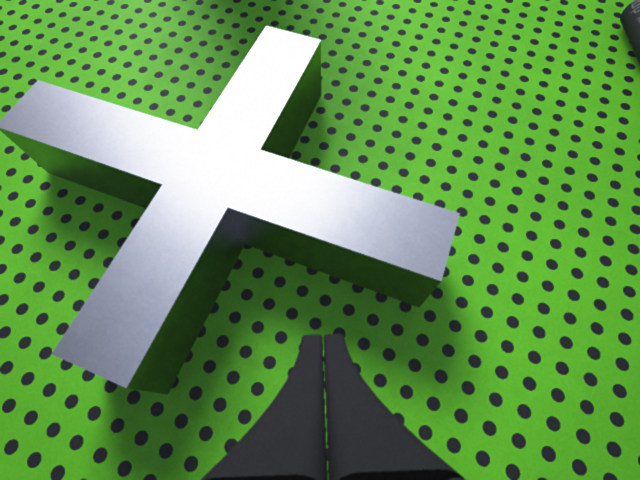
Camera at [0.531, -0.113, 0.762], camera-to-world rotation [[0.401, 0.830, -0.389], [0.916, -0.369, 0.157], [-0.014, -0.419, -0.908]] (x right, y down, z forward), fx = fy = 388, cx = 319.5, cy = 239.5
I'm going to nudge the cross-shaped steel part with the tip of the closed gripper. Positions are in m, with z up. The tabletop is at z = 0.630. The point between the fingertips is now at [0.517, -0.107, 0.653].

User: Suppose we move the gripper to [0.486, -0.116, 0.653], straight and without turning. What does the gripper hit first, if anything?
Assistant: Nothing

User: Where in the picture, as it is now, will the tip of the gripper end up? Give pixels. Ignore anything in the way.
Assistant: [254, 269]

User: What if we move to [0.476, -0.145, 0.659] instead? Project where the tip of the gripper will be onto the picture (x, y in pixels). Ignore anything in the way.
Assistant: [141, 273]

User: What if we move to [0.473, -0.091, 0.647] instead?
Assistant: [312, 214]

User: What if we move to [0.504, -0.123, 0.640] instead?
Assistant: [260, 345]
